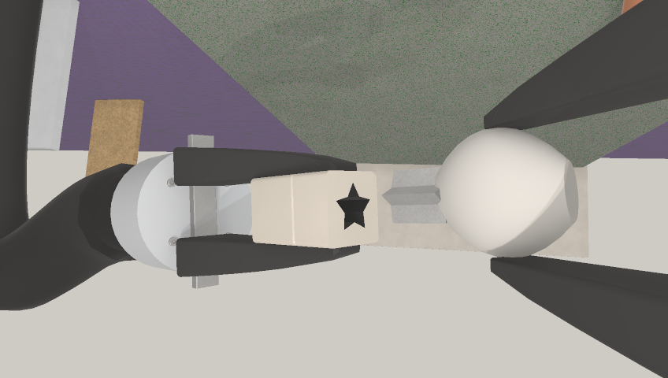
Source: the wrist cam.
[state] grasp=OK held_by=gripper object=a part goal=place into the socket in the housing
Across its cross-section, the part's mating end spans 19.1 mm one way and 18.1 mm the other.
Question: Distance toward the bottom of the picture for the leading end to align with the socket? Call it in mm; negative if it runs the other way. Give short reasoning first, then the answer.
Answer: Leading end at (398, 197), socket at (353, 208)
Gap along the axis ≈ 21.1 mm
Pushed straight in, it lands at (356, 199)
Its miss has a component of 9.0 px toward the top of the picture
Scale that way ≈ 2.49 px/mm
Offset = 9.0 / 2.49 = 3.6 mm
=> +3.6
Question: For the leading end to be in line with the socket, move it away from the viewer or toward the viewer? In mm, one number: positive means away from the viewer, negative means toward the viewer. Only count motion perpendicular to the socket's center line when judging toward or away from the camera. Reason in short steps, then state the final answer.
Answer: Leading end at (398, 197), socket at (353, 208)
Gap along the axis ≈ 21.1 mm
Pushed straight in, it lands at (356, 199)
Its miss has a component of 2.8 px away from the viewer
Scale that way ≈ 1.72 px/mm
Offset = 2.8 / 1.72 = 1.6 mm
=> -1.6
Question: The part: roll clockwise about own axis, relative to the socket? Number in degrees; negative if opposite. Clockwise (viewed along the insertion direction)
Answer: -12
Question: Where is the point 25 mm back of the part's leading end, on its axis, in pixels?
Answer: (458, 195)
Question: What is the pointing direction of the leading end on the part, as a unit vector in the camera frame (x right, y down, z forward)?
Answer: [-0.69, 0.04, 0.72]
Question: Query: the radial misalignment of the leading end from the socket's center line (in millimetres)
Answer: 3.9
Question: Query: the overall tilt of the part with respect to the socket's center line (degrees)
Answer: 0
